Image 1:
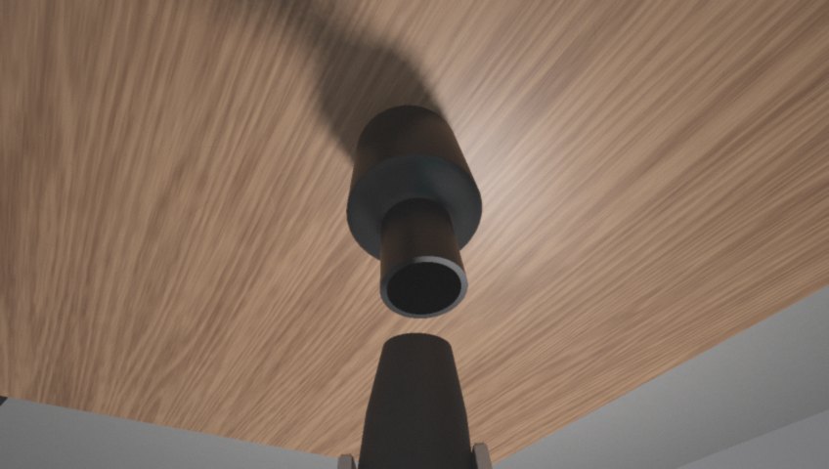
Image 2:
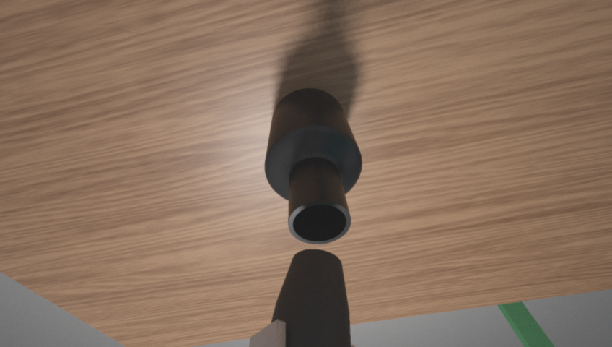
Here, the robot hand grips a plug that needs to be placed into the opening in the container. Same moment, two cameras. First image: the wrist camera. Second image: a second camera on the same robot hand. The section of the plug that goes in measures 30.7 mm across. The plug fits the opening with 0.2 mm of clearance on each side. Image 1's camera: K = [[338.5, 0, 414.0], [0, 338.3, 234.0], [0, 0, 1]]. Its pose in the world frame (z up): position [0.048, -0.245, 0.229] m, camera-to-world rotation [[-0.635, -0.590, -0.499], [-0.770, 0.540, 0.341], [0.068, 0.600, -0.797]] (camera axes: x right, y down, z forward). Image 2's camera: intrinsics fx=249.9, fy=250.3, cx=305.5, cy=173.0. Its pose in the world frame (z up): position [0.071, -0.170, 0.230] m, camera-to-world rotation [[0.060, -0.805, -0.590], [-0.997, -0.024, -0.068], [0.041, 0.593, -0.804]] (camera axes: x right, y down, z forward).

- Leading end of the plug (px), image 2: (316, 263)
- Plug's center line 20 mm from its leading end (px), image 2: (312, 306)
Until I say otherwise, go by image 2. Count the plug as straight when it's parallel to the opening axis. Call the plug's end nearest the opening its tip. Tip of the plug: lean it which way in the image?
Left
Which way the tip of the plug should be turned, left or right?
It should be turned to the left.
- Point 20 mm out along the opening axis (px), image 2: (322, 253)
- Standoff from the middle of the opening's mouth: 27.9 mm
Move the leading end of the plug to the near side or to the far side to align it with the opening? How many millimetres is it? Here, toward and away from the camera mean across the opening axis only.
Far side, 3.6 mm
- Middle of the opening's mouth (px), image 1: (424, 289)
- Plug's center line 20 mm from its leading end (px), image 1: (416, 411)
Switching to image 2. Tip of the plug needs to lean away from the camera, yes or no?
Yes
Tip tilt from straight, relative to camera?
2° toward the camera.
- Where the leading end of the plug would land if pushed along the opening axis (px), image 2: (313, 220)
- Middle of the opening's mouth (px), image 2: (319, 224)
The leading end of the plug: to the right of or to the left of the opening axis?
Left
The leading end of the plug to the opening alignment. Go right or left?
Right
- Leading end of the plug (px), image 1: (417, 349)
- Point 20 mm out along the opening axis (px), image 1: (429, 329)
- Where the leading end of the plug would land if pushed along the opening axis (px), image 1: (412, 290)
